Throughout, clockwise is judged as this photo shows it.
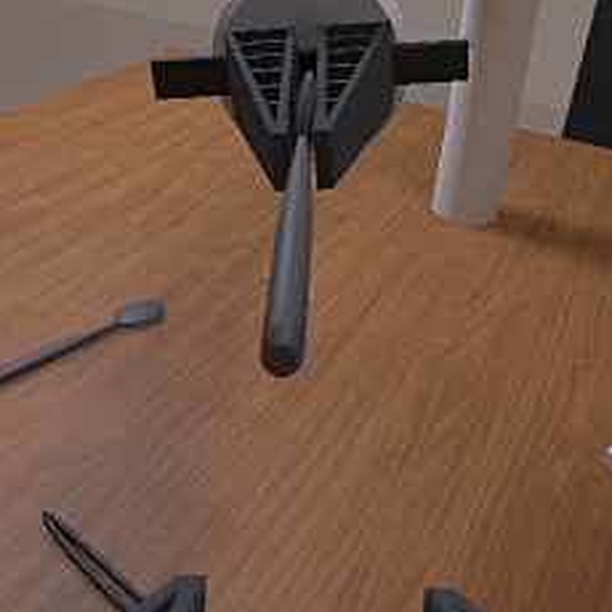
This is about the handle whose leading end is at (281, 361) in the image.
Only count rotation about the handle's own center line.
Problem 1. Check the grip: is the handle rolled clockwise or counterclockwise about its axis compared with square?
clockwise
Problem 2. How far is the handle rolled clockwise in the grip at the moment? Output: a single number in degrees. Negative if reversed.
10
